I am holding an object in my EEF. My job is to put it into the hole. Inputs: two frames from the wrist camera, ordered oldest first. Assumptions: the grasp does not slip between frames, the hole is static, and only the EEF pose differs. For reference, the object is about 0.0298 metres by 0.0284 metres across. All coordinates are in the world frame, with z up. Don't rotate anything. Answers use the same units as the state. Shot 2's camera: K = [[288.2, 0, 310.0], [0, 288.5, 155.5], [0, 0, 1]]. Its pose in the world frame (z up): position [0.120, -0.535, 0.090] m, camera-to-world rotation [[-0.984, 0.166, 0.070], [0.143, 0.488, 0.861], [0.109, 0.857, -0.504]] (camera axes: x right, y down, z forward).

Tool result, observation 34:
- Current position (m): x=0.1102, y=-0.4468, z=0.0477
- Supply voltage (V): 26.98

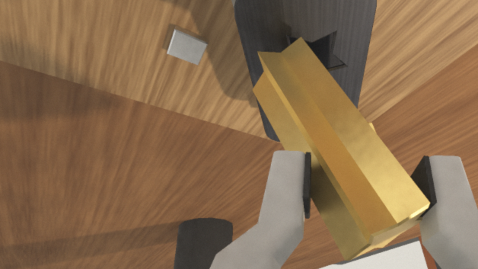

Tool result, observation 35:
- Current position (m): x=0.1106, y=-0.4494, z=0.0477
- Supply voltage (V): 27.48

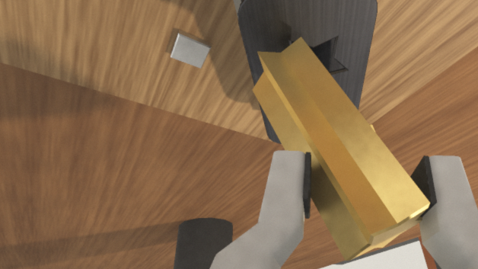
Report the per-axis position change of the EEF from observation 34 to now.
x=0.0004, y=-0.0026, z=0.0000
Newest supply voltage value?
27.48 V
